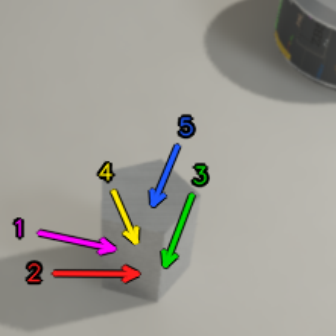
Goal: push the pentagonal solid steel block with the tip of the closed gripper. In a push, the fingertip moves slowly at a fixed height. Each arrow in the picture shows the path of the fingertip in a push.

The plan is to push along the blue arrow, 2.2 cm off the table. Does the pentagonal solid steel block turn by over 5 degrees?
No
